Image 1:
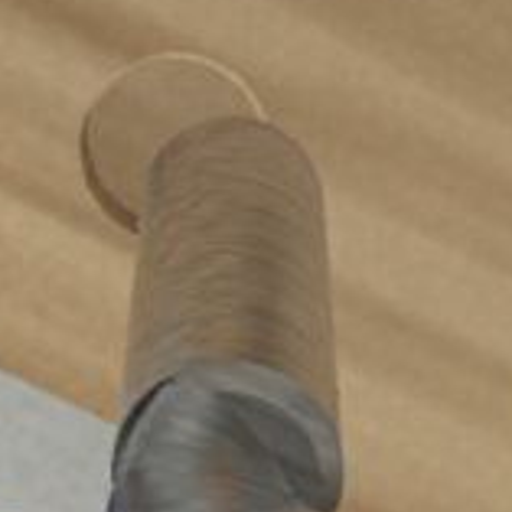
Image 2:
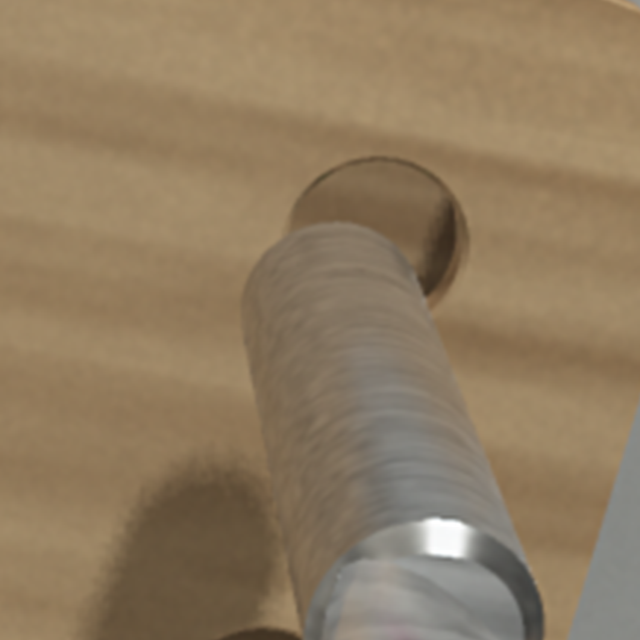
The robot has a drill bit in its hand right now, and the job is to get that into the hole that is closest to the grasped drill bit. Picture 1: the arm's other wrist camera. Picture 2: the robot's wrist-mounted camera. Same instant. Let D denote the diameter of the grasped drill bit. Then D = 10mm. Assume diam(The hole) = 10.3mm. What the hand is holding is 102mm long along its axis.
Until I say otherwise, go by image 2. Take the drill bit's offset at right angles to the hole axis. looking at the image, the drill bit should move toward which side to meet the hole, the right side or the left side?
the right side
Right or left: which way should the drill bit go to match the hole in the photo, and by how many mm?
Right, 3.4 mm
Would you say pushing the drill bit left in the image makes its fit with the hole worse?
Yes
